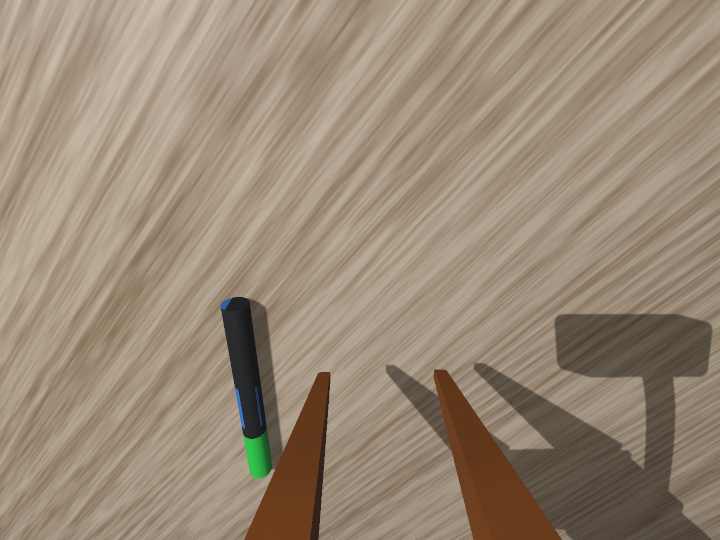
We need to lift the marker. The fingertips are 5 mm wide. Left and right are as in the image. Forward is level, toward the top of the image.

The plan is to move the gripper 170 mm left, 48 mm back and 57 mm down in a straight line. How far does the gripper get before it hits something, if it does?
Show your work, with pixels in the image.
Path of the gripper's tip: (382, 373) to (127, 373)
Height above the table: 49 mm to -7 mm
After 114 mm, a finger hits the marker at (248, 370).
Answer: About 114 mm
